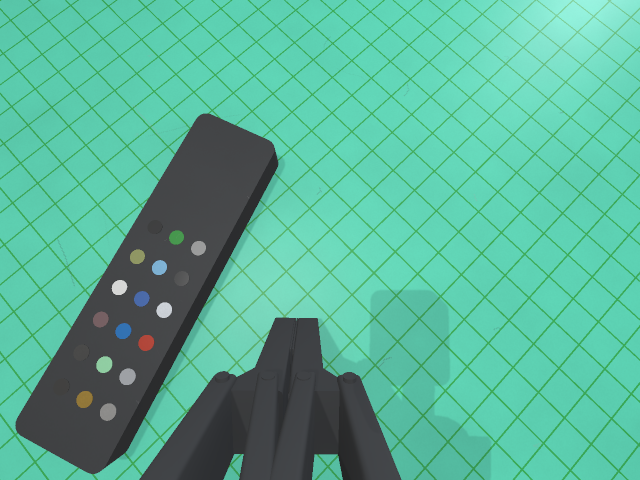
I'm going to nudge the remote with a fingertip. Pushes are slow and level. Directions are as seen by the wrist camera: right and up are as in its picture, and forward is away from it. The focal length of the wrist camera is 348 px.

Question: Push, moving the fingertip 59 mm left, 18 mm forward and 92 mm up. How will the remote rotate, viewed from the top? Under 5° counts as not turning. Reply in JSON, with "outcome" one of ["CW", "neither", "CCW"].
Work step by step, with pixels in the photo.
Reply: The push goes from (296, 340) to (190, 160).
In the photo, it goes mostly up.
The center of mass is at (163, 277).
The push's line passes right of the center of mass.
Pushing up, right of the center of mass, turns it counterclockwise.
Answer: {"outcome": "CCW"}

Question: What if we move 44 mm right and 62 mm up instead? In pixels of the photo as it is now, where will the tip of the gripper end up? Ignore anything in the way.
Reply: (387, 214)
